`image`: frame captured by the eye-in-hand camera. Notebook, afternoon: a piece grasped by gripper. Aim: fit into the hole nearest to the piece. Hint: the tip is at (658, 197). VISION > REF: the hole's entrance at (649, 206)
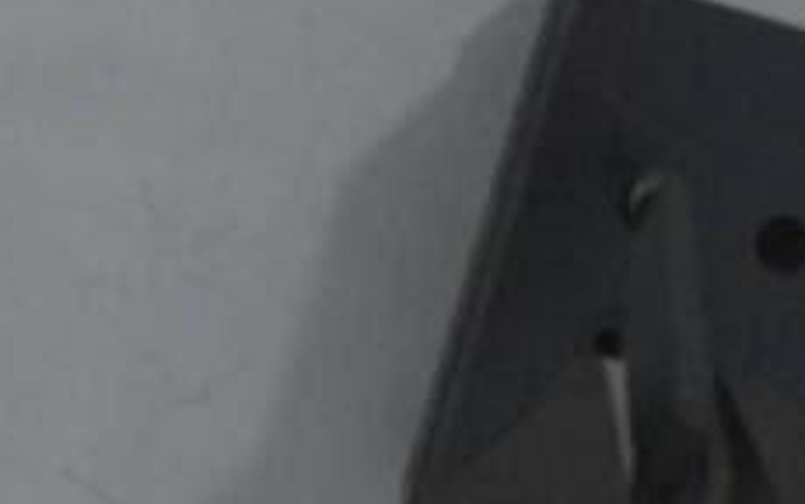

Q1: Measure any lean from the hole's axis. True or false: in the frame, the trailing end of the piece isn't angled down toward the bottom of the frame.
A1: False

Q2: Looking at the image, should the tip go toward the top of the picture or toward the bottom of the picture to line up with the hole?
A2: down

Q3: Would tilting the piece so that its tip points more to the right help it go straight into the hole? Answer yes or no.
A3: no

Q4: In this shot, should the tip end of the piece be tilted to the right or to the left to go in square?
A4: It should be tilted to the left.
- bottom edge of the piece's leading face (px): (658, 224)
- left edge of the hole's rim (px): (619, 206)
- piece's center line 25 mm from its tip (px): (660, 257)
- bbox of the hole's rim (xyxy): [619, 176, 678, 236]

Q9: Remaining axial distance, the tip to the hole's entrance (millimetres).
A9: Unclear when looking along the axis: roughly 7 to 29 mm. A side view would help.
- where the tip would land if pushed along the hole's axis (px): (643, 182)
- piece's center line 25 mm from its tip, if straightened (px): (695, 236)
